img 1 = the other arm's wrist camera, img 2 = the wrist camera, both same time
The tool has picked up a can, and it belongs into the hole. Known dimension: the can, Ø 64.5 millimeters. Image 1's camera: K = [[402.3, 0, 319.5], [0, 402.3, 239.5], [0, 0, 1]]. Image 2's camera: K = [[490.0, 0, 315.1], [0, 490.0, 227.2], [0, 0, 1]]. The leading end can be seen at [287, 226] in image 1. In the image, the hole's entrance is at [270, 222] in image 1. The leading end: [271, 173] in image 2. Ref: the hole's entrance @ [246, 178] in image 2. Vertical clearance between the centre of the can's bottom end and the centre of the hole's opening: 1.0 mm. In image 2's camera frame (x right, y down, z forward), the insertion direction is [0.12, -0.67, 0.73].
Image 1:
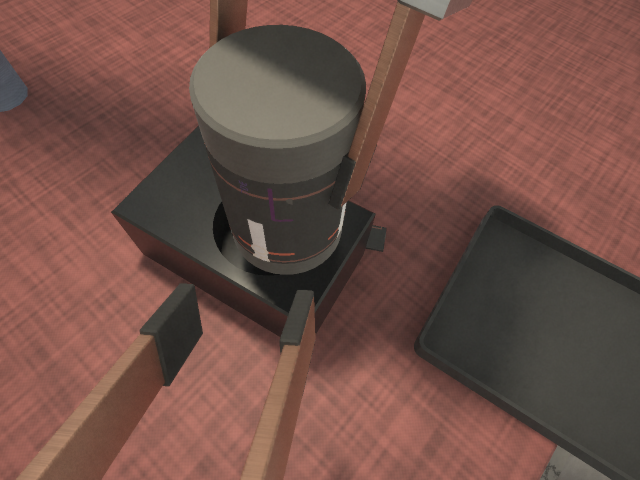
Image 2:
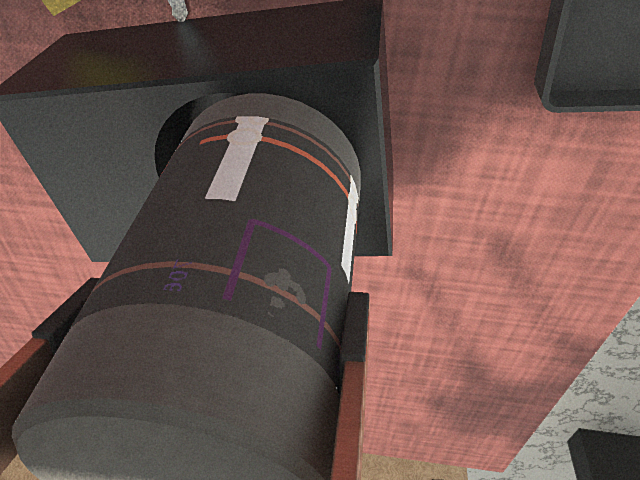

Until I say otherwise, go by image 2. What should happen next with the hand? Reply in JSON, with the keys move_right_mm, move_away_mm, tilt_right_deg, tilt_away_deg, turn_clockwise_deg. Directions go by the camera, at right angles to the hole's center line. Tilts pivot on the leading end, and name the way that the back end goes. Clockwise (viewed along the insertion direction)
{"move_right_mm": -7.7, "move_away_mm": 7.1, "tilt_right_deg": 0, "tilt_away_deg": 0, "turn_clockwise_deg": 0}
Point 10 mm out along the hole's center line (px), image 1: [269, 213]
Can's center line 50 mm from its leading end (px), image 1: [284, 174]
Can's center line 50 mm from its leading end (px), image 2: [238, 277]
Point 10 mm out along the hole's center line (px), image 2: [240, 195]
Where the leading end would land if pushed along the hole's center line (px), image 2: [271, 171]
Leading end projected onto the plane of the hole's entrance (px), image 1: [287, 227]
